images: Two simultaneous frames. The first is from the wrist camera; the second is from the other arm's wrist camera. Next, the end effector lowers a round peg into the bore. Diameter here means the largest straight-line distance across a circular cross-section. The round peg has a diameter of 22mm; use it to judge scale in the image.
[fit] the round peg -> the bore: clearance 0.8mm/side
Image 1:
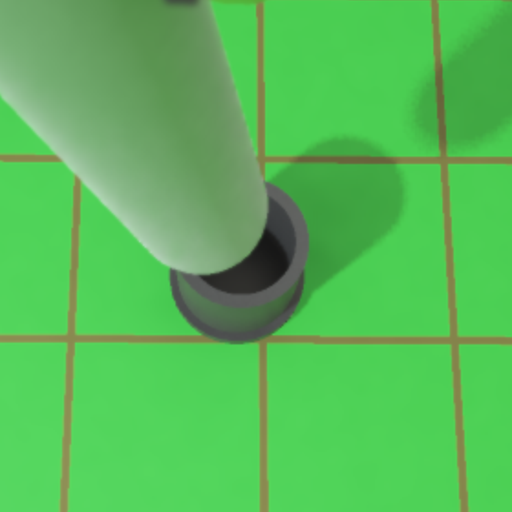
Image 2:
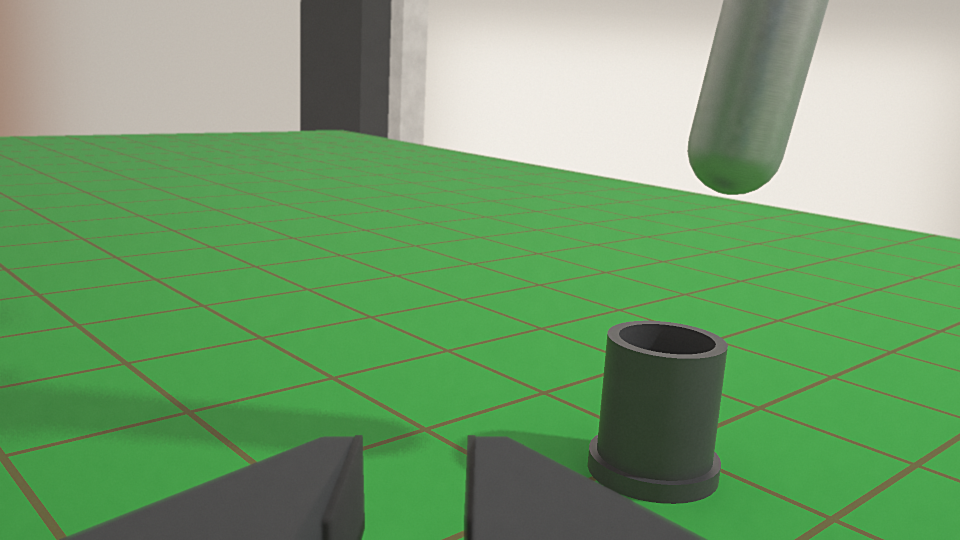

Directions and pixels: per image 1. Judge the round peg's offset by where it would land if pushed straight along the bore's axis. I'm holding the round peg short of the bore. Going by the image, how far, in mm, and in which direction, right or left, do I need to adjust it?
6.5 mm, right
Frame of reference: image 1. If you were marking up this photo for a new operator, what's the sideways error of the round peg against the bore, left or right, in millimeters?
Left, 6.5 mm
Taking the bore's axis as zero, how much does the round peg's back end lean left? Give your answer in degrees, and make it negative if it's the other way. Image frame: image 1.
8
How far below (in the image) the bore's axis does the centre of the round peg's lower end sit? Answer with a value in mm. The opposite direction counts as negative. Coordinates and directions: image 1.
7.0
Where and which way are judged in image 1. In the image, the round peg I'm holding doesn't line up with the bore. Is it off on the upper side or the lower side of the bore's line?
lower
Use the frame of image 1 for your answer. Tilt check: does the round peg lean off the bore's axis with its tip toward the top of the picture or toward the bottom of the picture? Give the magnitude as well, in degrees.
up, 2 degrees
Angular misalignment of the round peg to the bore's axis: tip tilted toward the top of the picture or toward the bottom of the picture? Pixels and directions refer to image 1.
up
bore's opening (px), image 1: (240, 240)
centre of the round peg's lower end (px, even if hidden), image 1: (209, 223)
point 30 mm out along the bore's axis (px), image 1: (245, 197)
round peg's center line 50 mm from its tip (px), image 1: (151, 122)
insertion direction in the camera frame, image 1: [0.00, 0.24, 0.97]
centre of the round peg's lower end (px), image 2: (723, 192)
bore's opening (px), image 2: (666, 338)
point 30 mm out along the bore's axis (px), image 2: (679, 219)
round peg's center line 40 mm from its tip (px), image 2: (769, 20)
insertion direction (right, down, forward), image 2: [-0.05, 0.97, 0.24]
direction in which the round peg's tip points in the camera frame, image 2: [-0.17, 0.93, 0.31]
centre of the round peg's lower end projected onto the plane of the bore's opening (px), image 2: (705, 340)
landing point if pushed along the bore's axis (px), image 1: (210, 272)
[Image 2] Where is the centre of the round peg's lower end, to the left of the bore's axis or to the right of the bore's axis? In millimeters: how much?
right, 9.3 mm
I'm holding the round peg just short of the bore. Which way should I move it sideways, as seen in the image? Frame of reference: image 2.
Left.
